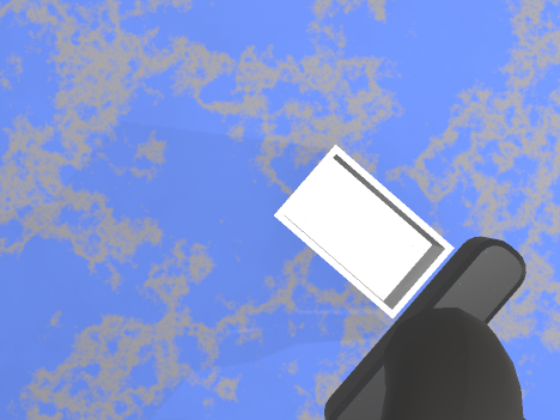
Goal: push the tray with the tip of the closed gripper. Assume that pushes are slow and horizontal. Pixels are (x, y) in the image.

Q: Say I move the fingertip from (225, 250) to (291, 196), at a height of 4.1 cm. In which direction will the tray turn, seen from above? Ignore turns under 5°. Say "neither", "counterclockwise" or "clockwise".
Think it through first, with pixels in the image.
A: In the image, it goes mostly right.
The center of mass is at (359, 230).
The push's line passes above the center of mass.
Pushing right, above the center of mass, turns it clockwise.
Answer: clockwise
